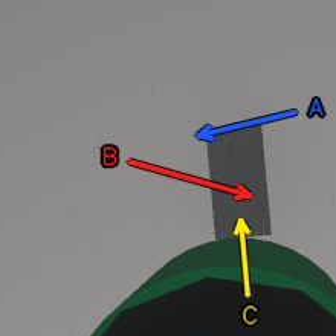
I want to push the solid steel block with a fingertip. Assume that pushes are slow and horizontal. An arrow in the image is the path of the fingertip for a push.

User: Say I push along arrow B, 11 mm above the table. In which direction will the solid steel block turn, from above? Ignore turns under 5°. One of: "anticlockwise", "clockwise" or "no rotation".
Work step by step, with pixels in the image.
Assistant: The push goes from (129, 161) to (249, 195).
In the image, it goes mostly right.
The center of mass is at (239, 181).
The push's line passes below the center of mass.
Pushing right, below the center of mass, turns it counterclockwise.
Answer: anticlockwise
